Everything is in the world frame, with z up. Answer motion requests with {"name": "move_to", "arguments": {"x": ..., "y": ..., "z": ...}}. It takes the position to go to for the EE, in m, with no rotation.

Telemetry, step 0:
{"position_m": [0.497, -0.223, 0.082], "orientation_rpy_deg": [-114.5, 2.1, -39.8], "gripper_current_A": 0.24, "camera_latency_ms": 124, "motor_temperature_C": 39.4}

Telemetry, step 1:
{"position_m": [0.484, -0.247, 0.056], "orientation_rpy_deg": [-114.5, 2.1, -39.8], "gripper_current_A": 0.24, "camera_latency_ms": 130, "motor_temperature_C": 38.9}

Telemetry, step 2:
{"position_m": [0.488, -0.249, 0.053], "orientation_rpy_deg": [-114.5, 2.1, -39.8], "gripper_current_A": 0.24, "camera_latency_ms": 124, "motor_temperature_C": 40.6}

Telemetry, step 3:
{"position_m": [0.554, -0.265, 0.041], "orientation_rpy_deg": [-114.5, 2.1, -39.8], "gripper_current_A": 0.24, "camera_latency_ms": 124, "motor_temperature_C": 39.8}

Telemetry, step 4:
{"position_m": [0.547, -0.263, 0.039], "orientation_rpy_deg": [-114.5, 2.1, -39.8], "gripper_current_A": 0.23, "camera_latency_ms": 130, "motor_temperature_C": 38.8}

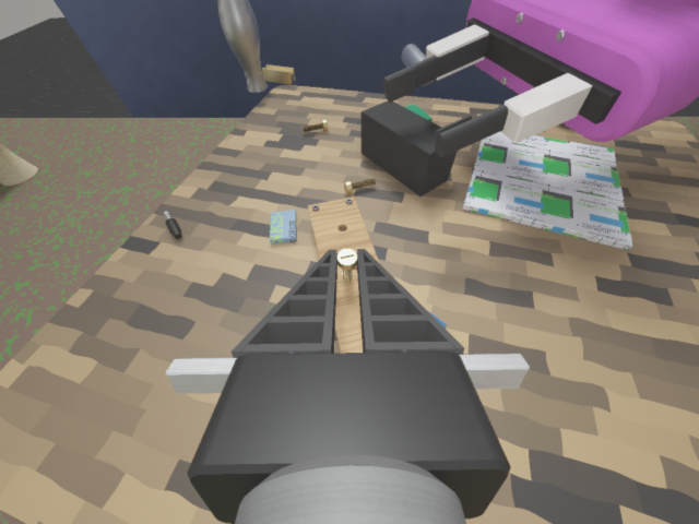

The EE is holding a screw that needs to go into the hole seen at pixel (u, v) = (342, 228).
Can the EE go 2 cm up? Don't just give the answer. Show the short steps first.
Now at [0.547, -0.263, 0.039]
Move by [0.000, 0.000, 0.020]
x: 0.547 + 0.000 = 0.547
y: -0.263 + 0.000 = -0.263
z: 0.039 + 0.020 = 0.059
Answer: {"name": "move_to", "arguments": {"x": 0.547, "y": -0.263, "z": 0.059}}
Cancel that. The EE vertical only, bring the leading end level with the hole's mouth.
{"name": "move_to", "arguments": {"x": 0.547, "y": -0.263, "z": 0.039}}
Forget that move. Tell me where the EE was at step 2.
[0.488, -0.249, 0.053]
